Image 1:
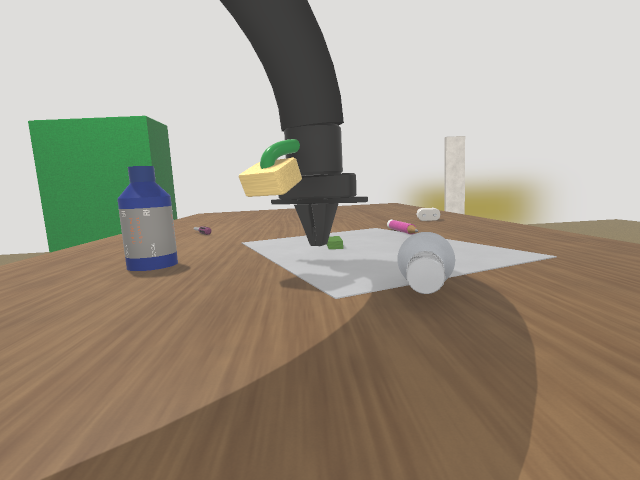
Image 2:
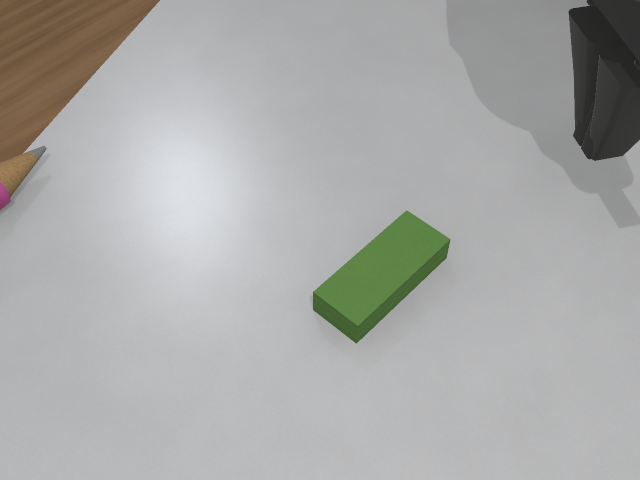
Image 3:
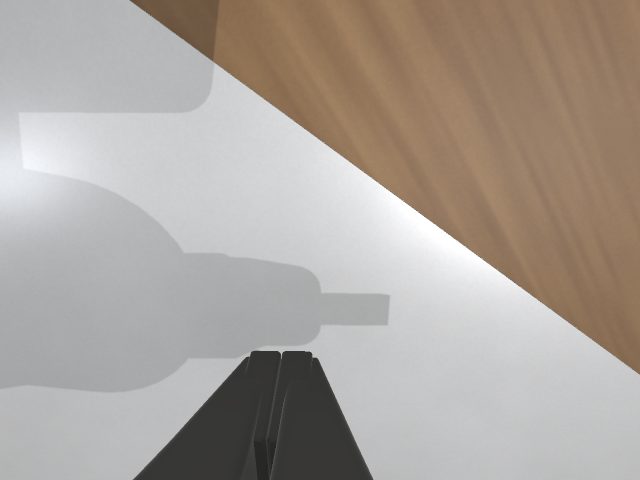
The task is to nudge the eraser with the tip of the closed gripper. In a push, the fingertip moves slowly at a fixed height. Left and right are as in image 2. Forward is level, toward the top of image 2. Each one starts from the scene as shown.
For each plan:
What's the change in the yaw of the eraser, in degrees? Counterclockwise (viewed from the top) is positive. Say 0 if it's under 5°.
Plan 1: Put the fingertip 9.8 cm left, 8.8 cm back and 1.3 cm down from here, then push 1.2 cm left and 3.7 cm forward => -50
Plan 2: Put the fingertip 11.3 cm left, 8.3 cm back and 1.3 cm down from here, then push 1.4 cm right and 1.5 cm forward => 0
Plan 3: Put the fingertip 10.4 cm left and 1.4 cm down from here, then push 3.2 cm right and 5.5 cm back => -59
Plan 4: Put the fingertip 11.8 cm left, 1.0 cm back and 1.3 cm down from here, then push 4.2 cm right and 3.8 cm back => -37
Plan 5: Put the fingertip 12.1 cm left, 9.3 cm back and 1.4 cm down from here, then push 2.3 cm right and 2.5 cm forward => 0
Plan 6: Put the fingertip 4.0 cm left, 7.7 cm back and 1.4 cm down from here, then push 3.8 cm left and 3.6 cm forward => 46
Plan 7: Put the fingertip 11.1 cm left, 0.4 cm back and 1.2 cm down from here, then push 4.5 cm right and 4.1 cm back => -51
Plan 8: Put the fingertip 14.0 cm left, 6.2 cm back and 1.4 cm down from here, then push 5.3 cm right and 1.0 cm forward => 20
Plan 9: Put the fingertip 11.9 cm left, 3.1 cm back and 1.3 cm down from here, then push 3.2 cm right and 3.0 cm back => 46
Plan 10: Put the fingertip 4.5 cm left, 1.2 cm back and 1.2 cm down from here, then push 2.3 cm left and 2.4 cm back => 0
